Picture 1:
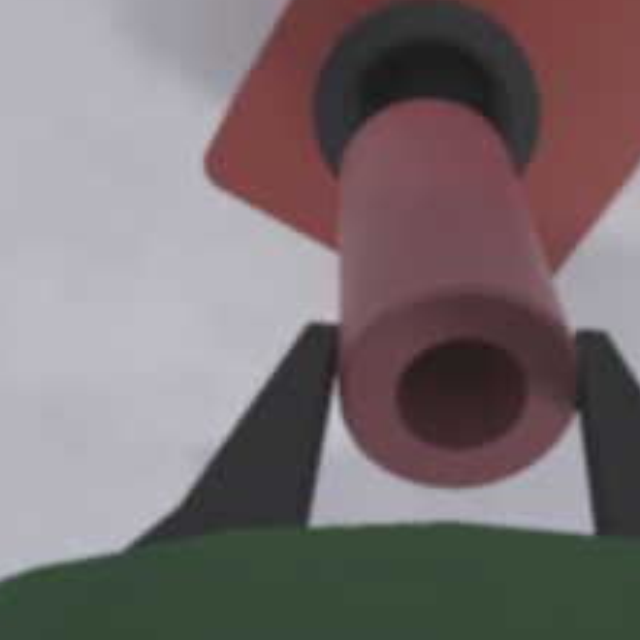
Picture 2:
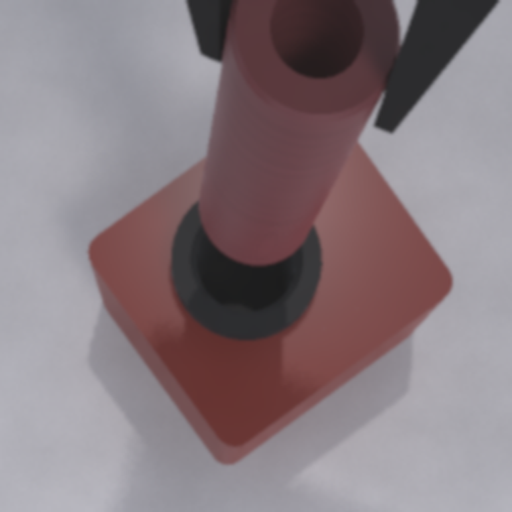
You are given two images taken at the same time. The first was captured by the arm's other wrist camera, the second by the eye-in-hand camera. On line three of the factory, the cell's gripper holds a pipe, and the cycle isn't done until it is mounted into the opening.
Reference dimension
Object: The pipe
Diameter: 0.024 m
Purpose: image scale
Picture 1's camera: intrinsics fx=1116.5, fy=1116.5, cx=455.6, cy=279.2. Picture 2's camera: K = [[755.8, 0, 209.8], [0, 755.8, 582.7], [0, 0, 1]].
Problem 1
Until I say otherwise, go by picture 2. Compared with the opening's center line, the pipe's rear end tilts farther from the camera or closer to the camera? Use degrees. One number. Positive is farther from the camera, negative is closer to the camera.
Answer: -1.2

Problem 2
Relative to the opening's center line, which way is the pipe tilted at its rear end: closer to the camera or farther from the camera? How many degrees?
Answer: Closer, 1.2°

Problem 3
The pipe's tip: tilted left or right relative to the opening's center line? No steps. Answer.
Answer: Left

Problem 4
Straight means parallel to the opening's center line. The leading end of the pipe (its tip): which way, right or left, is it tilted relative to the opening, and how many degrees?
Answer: Left, 3.9°
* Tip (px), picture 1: (426, 182)
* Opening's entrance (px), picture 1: (426, 117)
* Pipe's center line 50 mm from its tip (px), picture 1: (458, 377)
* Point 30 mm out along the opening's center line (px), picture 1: (425, 191)
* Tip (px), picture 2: (256, 205)
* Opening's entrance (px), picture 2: (246, 259)
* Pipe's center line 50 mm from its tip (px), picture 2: (311, 45)
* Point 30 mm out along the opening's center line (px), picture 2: (258, 197)
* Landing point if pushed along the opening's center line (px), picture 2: (246, 259)
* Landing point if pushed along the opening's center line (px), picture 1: (426, 118)
